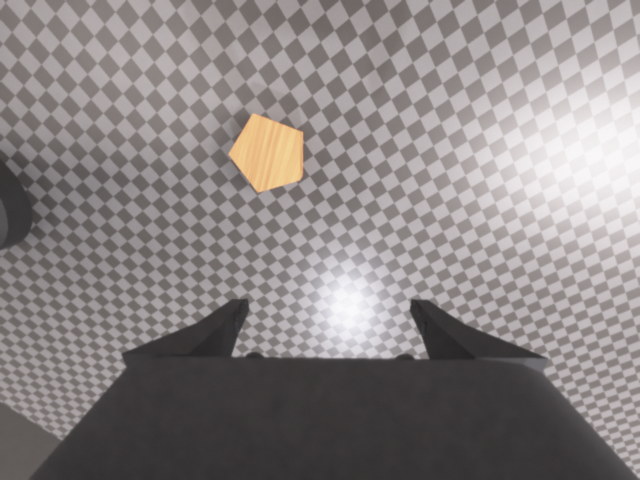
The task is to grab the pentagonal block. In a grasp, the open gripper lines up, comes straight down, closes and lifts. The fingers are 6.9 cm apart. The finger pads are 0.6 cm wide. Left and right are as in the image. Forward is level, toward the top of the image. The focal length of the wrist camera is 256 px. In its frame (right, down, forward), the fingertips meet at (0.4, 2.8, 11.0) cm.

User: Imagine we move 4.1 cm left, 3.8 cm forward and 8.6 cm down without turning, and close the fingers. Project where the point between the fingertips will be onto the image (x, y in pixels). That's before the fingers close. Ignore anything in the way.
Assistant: (270, 181)

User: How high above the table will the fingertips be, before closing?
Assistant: 1.1 cm

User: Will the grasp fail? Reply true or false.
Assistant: false

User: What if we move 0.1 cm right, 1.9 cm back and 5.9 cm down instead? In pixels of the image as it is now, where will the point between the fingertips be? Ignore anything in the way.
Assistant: (329, 274)

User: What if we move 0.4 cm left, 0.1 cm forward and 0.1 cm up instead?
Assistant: (318, 303)

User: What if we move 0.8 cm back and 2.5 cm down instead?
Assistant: (328, 287)

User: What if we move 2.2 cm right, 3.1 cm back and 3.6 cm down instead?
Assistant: (365, 311)
